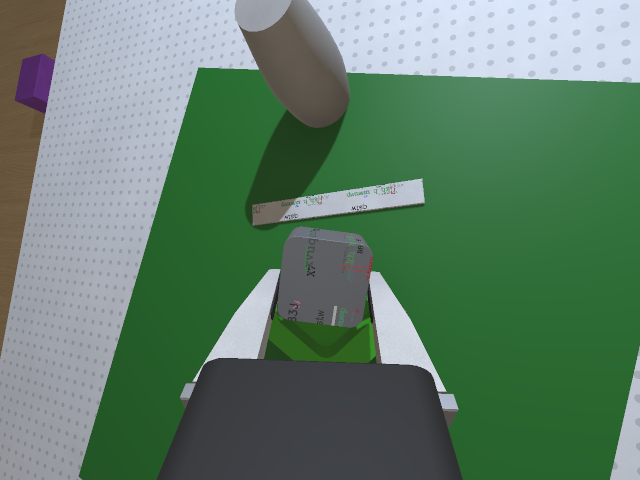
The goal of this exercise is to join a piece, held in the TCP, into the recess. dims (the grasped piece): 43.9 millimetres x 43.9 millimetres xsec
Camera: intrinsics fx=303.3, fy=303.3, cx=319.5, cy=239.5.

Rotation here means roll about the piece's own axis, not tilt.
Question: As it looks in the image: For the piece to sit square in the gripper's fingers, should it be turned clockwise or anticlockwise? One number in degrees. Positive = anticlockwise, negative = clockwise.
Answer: 7
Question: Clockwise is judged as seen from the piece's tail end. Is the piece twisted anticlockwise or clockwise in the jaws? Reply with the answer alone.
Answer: clockwise
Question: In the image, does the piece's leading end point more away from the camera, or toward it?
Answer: away
